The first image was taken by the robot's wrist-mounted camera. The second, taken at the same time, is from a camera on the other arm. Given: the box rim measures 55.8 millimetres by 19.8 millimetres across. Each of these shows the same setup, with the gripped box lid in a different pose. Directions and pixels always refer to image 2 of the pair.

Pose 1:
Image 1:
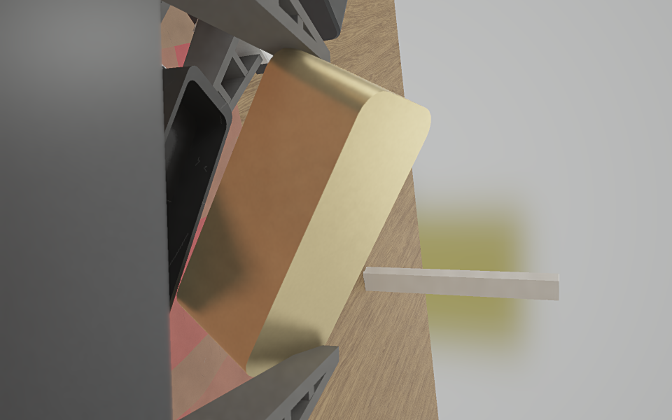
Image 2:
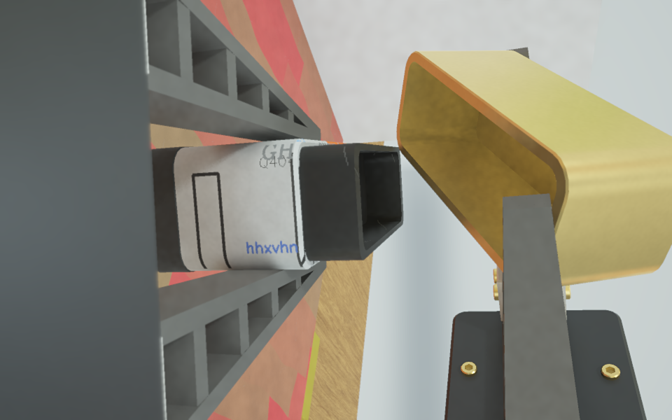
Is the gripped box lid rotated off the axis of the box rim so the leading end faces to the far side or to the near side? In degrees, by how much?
near side, 31 deg

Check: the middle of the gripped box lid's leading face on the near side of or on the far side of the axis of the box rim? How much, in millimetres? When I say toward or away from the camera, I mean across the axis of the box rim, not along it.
near side, 4.8 mm

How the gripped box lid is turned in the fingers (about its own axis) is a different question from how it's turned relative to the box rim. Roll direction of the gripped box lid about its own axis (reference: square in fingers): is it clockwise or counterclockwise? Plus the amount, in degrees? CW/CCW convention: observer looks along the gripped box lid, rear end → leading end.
clockwise, 5 deg

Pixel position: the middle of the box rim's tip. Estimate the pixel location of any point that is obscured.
(384, 192)

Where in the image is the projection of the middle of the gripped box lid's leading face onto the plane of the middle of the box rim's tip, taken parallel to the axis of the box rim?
(378, 158)

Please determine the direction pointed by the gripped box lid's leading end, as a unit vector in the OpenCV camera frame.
[-0.96, 0.08, -0.28]

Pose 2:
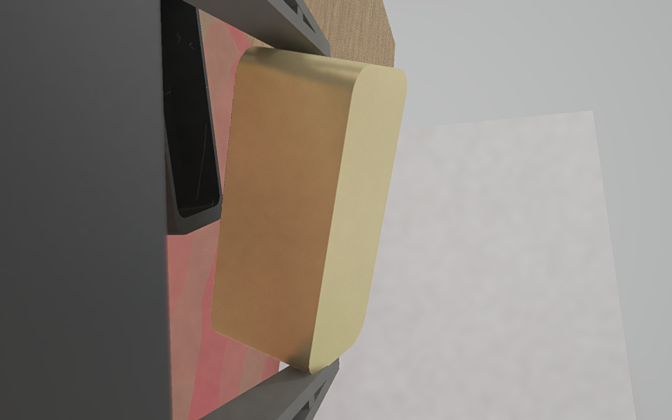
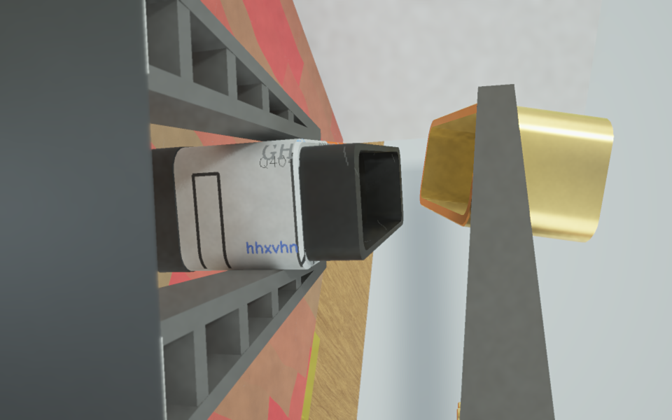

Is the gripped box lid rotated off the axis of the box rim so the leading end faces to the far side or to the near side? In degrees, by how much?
near side, 15 deg

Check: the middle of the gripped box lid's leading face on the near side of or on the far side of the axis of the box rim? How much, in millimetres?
far side, 21.7 mm

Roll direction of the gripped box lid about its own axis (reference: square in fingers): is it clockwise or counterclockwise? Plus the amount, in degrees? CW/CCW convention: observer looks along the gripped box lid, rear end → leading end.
counterclockwise, 9 deg

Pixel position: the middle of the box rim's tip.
(384, 192)

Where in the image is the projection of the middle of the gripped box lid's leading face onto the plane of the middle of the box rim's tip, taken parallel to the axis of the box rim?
(397, 166)

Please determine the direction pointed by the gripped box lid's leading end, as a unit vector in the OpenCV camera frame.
[-0.99, -0.13, -0.02]

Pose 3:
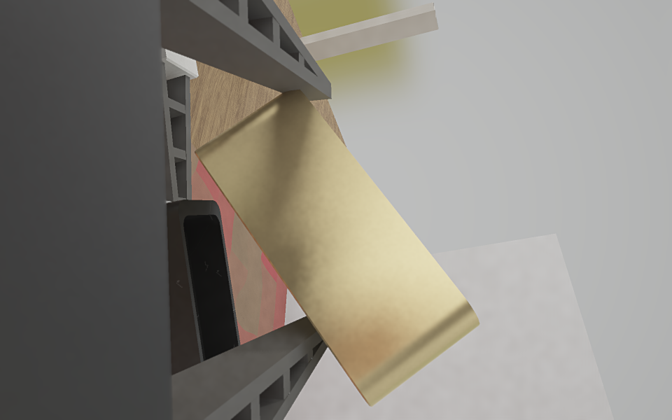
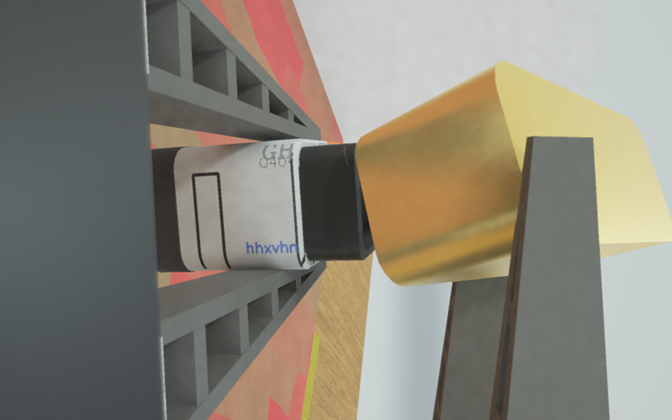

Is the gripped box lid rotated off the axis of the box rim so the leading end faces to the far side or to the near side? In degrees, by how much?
far side, 29 deg

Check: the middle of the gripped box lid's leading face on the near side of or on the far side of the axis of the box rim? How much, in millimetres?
near side, 8.5 mm

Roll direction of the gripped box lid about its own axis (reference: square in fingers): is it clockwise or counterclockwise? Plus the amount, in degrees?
clockwise, 21 deg

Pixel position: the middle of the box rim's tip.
(384, 192)

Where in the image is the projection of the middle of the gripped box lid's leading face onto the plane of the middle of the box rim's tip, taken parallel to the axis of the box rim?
(378, 216)

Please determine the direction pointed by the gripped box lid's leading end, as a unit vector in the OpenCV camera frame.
[-0.69, 0.30, 0.66]

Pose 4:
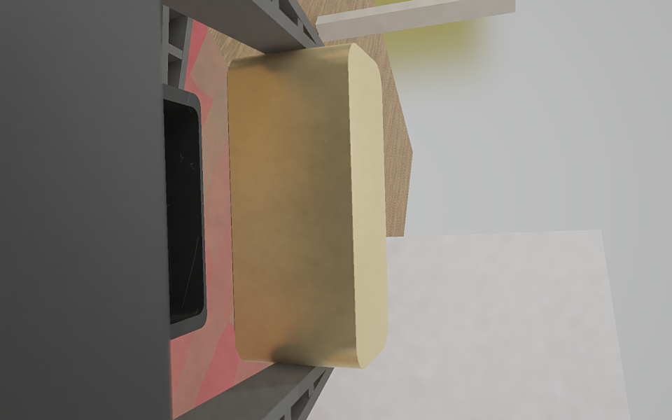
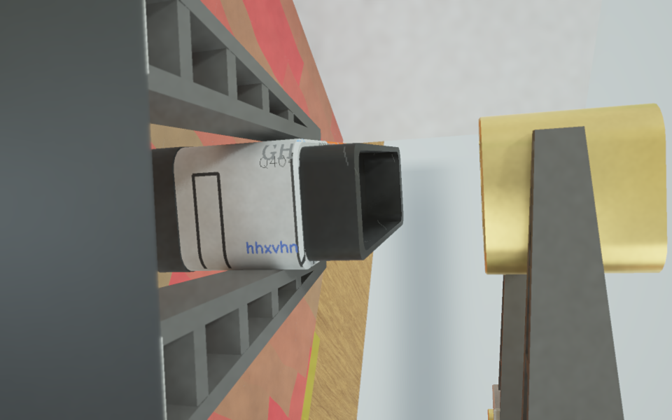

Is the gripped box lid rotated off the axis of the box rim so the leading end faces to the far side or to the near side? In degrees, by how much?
0 deg

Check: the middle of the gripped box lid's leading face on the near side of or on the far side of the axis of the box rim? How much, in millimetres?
0.0 mm

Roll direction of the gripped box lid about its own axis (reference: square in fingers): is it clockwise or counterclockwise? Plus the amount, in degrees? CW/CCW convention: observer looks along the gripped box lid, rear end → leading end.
0 deg

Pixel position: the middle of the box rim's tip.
(384, 192)

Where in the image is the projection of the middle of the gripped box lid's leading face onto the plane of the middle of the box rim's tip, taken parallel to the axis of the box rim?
(384, 192)

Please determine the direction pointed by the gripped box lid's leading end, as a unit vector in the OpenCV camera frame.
[-0.97, 0.04, 0.25]

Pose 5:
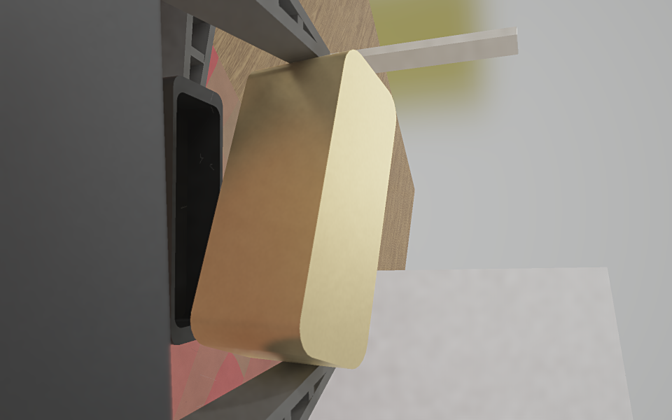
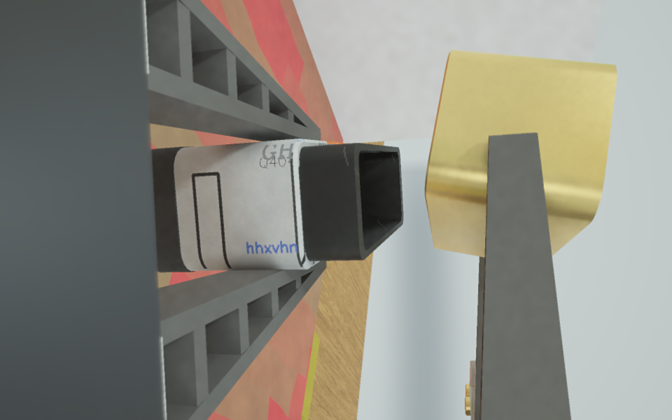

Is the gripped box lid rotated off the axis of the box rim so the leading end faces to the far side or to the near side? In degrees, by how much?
0 deg

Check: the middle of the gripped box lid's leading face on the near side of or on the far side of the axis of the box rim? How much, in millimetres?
0.0 mm

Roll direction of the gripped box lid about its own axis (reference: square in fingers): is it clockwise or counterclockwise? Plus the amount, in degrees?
clockwise, 23 deg

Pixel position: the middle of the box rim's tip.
(384, 192)

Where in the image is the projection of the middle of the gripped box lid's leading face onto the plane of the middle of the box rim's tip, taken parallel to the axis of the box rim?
(383, 172)

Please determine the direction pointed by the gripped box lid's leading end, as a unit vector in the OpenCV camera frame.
[-0.96, -0.16, 0.24]

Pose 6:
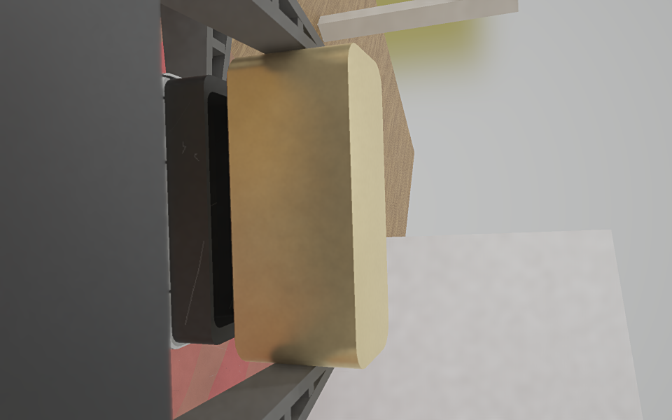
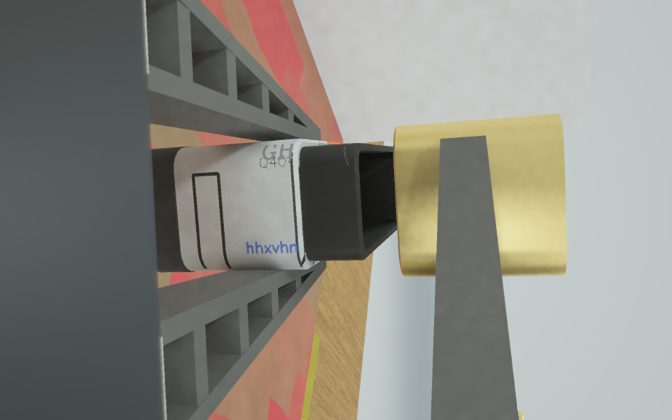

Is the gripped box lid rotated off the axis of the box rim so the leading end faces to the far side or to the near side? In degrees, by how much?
0 deg

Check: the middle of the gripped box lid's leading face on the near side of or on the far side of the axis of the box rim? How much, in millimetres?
far side, 0.1 mm

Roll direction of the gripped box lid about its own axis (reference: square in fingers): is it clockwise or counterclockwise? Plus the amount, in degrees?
0 deg

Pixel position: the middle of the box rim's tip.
(384, 192)

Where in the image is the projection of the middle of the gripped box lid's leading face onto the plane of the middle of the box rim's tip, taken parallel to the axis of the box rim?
(384, 193)

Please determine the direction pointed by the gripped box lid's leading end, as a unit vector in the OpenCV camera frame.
[-0.97, 0.04, 0.25]
